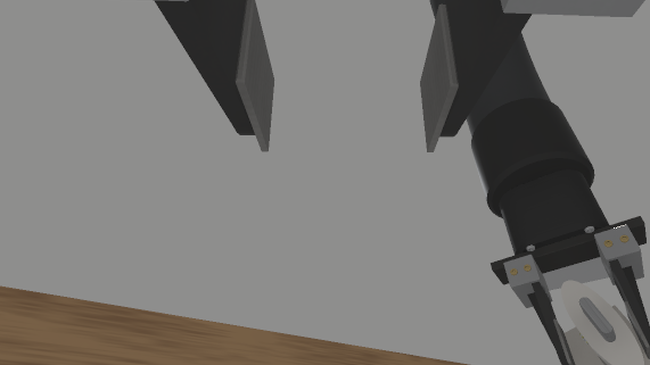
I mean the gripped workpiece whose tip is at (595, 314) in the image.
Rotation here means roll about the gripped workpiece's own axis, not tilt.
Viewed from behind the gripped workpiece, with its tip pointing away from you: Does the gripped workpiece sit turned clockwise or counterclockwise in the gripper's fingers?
clockwise

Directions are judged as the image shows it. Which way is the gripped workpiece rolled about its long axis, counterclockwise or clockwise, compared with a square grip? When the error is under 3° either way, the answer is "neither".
counterclockwise

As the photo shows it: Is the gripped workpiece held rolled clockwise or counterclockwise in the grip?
counterclockwise
